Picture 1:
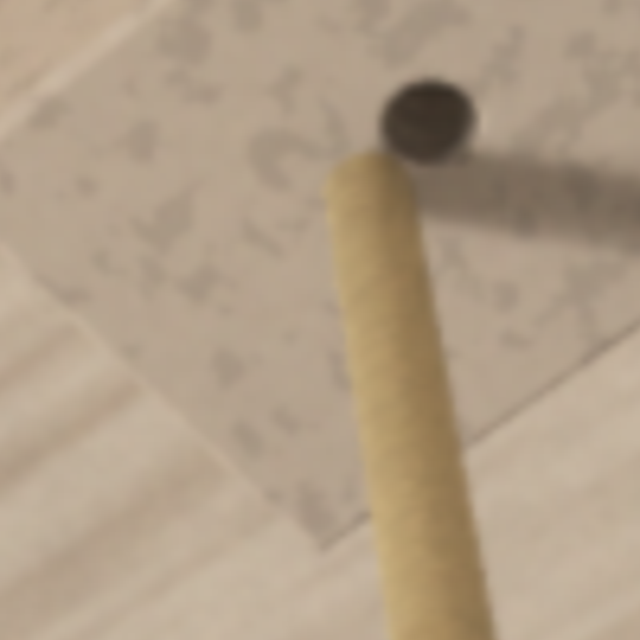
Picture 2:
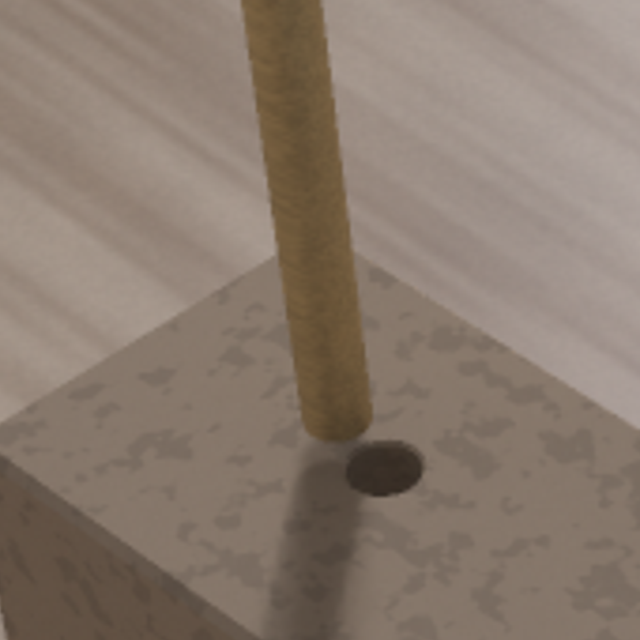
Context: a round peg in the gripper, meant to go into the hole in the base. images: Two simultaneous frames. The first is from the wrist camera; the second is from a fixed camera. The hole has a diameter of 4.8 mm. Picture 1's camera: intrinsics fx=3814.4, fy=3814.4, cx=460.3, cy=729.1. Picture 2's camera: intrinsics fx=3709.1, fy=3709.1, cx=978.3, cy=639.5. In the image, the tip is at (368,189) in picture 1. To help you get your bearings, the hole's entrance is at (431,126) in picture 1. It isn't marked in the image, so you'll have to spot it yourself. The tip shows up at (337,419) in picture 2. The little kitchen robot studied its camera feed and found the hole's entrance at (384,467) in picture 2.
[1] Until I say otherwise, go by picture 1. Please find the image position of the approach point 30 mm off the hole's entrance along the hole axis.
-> (427,462)
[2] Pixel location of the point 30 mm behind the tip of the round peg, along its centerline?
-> (425,532)
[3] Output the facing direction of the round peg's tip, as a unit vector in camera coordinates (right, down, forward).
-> [-0.10, -0.60, 0.79]
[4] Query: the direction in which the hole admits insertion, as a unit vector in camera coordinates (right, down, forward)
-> [0.00, -0.60, 0.80]
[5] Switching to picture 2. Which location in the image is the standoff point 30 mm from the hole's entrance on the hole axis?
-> (338,74)
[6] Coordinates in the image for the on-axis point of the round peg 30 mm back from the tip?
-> (288,55)
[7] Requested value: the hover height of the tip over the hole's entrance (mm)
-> 1.6 mm
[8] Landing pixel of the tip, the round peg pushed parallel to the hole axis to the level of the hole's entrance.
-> (340,438)
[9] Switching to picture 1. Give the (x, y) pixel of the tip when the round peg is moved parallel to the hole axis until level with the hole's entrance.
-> (369,173)
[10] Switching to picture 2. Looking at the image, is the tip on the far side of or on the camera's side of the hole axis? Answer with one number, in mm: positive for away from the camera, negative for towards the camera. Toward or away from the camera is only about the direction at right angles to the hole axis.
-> 3.2
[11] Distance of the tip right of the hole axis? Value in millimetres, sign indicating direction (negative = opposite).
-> -2.5
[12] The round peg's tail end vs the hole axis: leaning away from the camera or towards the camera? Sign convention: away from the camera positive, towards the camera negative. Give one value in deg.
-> -6
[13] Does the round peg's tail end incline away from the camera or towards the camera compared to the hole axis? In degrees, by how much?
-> Towards, 6°
